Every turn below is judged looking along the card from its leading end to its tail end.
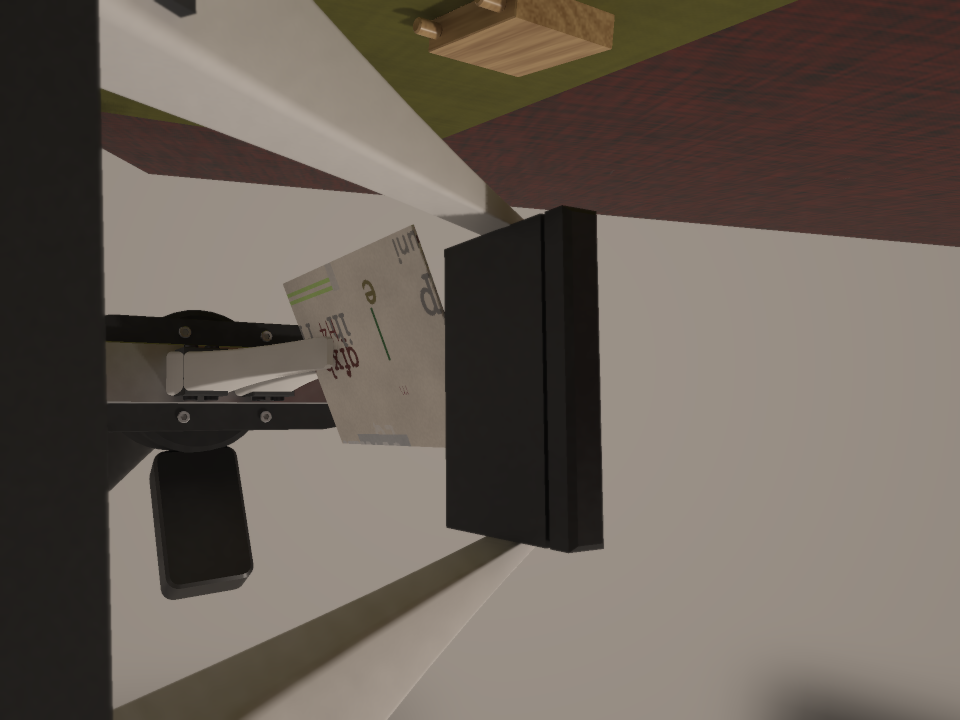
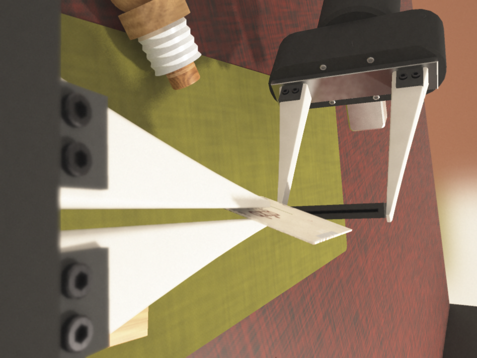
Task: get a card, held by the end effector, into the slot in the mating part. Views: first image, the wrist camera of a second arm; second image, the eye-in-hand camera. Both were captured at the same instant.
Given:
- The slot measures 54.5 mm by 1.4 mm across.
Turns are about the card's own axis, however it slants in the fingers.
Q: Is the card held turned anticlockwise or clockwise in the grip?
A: Anticlockwise
